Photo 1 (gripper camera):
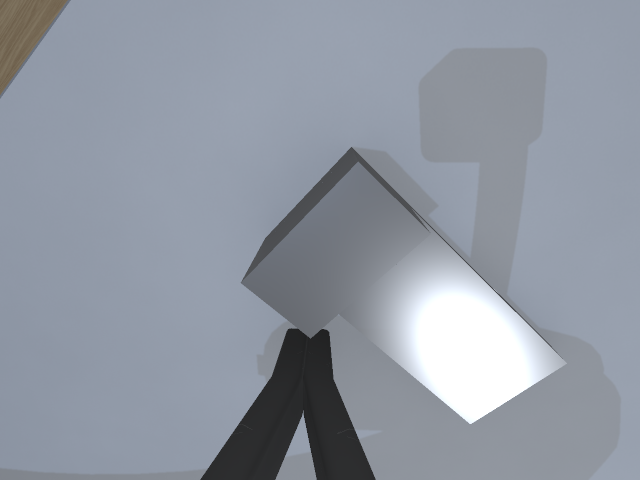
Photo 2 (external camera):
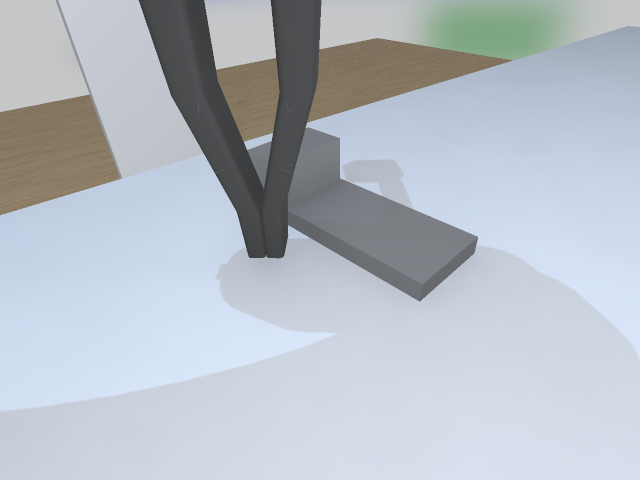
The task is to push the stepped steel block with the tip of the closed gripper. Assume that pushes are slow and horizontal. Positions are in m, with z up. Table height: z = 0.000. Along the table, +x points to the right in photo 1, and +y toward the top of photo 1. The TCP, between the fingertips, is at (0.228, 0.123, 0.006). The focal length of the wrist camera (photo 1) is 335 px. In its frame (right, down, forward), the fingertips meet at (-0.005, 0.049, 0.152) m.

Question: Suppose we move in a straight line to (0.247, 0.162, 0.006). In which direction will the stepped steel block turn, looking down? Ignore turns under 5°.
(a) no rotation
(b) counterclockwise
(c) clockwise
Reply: c

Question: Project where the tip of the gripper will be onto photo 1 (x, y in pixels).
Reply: (355, 272)
